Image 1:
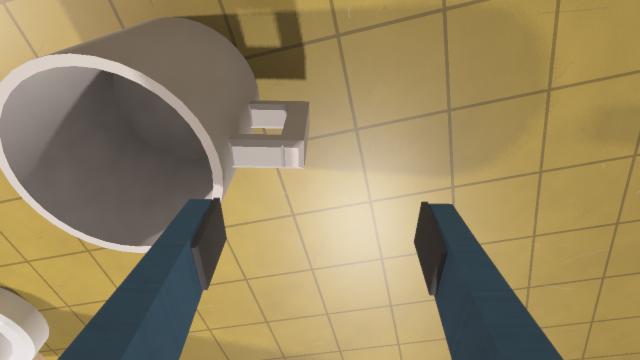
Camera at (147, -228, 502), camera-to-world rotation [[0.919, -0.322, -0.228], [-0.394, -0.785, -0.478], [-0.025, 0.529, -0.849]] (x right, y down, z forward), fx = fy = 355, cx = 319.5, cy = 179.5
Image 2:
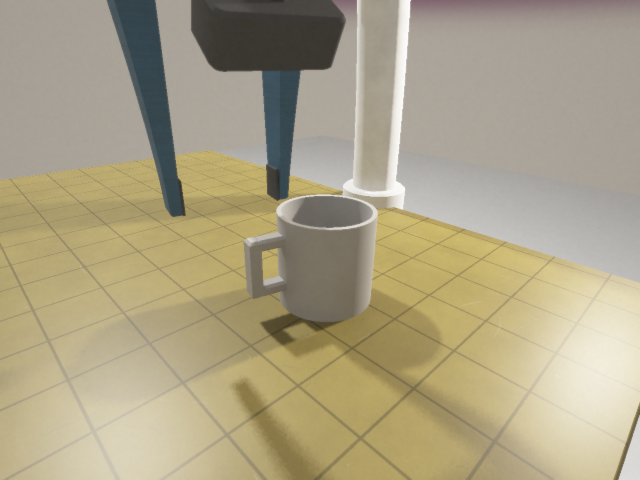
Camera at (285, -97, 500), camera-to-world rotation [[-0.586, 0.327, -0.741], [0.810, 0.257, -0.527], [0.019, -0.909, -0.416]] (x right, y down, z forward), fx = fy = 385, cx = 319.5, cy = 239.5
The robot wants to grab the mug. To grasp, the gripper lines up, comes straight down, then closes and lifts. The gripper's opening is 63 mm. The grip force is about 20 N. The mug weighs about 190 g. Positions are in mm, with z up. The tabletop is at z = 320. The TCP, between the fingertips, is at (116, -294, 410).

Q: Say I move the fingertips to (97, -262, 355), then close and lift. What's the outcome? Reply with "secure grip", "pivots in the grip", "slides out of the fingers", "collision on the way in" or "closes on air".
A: secure grip

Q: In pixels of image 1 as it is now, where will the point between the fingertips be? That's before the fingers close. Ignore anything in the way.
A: (253, 98)
